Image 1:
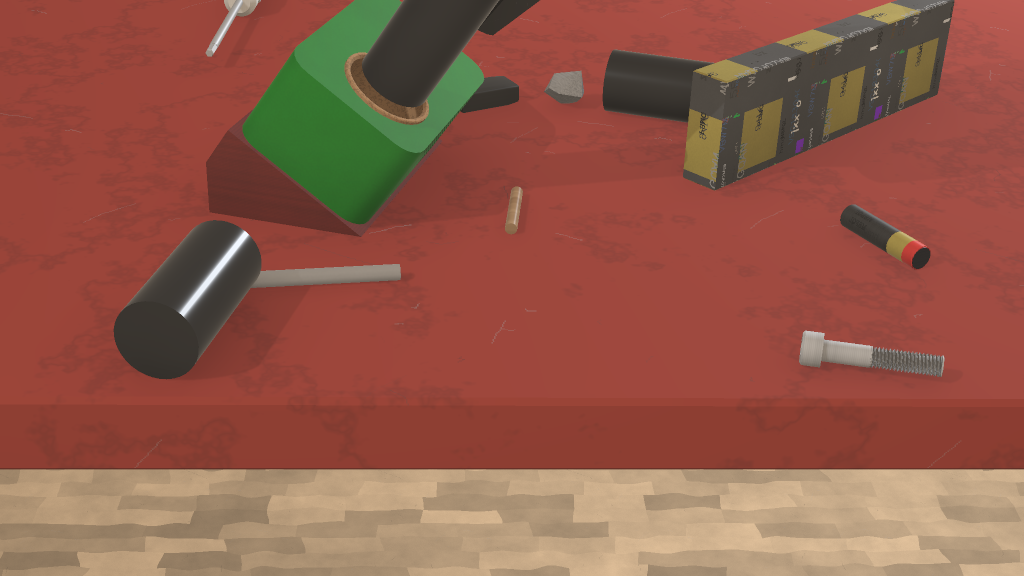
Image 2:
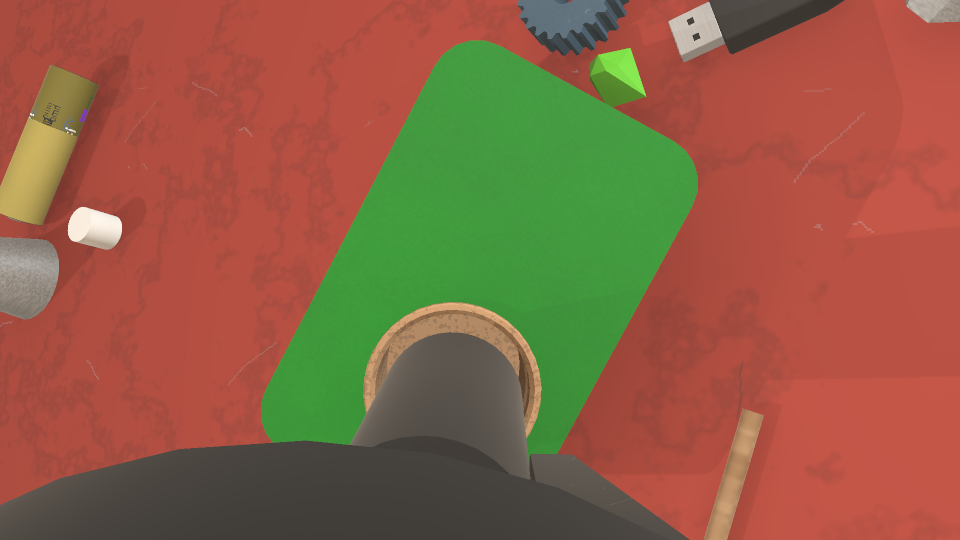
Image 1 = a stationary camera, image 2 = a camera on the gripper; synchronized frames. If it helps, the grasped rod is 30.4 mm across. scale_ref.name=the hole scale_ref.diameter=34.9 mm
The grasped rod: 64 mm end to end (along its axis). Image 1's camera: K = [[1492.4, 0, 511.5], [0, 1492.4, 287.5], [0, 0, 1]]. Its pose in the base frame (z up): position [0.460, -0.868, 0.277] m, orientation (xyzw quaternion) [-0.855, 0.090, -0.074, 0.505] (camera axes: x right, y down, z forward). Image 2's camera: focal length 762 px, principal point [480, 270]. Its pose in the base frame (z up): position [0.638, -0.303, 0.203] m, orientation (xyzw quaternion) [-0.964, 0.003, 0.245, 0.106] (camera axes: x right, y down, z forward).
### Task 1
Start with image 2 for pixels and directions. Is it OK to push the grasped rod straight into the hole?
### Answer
Not yet. Swing the grasped rod's tail end 3.0 deg to the right and 3.7 deg toward the top of the picture, pivoting on its tip. Then guide it straight in.
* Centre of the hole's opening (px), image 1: [388, 86]
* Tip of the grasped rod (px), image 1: [394, 79]
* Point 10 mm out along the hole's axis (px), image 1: [401, 69]
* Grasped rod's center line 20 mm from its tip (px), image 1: [419, 45]
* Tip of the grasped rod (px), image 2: [452, 400]
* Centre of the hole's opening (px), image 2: [452, 391]
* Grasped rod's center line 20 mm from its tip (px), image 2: [446, 432]
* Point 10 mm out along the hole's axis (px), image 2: [452, 402]
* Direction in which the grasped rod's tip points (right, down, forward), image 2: [0.02, -0.13, 0.99]
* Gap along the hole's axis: 4.7 mm
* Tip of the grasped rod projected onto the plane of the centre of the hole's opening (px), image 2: [452, 395]
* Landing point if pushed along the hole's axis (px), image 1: [388, 87]
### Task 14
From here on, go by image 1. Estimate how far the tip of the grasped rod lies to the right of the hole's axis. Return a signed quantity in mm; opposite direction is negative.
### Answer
0.3
